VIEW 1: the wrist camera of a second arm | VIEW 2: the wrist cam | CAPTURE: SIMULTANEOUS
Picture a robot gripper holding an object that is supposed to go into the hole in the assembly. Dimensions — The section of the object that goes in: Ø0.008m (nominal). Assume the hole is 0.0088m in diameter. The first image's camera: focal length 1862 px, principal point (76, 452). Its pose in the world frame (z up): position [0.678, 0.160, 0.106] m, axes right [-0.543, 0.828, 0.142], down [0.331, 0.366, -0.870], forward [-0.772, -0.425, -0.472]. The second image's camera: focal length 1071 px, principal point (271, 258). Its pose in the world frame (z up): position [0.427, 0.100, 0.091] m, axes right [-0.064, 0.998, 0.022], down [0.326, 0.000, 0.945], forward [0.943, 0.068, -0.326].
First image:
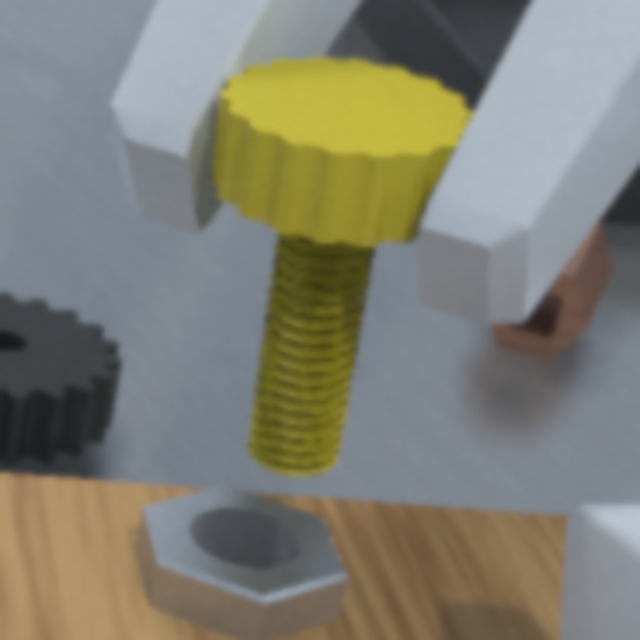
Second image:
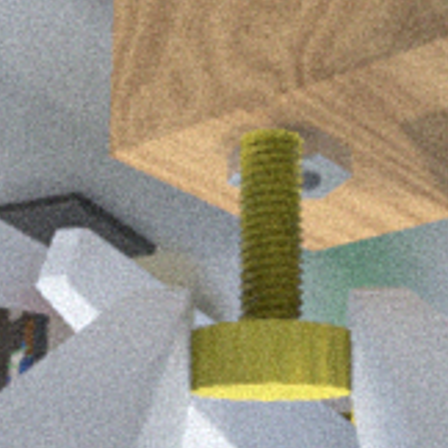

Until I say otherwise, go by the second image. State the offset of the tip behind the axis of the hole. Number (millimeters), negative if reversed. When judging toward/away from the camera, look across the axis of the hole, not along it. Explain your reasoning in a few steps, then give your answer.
The second image: tip at (271, 138), hole at (289, 181)
The first image: tip at (292, 453), hole at (244, 537)
Let g be the gap along the axis, d the offset away from the second image's camera, and s the offset to the right in the second image
s ≈ -2.2 mm
In the second image it looks -5.3 mm out along the axis: 0.92 g + 0.39 d = -5.3
In the first image it looks 7.8 mm out along the axis: 0.87 g - 0.47 d - 0.15 s = 7.8
Solving: g = 0.5 mm, d = -14.9 mm
Final answer: -14.9
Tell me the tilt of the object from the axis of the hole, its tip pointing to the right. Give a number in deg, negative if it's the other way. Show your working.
Tip at (271, 138)
30 mm back along its center line: (271, 381)
If it were straight, that would be at (277, 376)
The difference has a component of 6.3 px to the left
At about 8.67 px/mm, that's 6.3 / 8.67 = 0.7 mm
Its rear end leans asin(0.7 / 30) = 1° that way, so its tip points to the right
Final answer: 1
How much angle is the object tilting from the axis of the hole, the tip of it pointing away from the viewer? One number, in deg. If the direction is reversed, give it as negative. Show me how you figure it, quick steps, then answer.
Tip at (271, 138)
30 mm back along its center line: (271, 381)
If it were straight, that would be at (277, 376)
The difference has a component of 5.8 px away from the viewer
At about 1.89 px/mm, that's 5.8 / 1.89 = 3.1 mm
Its rear end leans asin(3.1 / 30) = 6° that way, so its tip points toward the viewer
Final answer: -6
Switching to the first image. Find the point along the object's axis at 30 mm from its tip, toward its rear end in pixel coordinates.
(345, 121)
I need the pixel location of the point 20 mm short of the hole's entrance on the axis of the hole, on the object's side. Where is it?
(295, 303)
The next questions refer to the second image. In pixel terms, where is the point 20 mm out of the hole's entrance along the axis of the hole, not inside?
(293, 322)
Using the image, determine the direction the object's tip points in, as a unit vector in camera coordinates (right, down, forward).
[0.00, -0.97, 0.23]
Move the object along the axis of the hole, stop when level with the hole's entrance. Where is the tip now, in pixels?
(271, 134)
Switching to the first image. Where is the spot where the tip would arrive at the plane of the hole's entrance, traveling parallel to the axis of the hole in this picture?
(290, 458)
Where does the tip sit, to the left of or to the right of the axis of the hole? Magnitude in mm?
Right, 2.2 mm
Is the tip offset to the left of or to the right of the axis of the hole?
Right
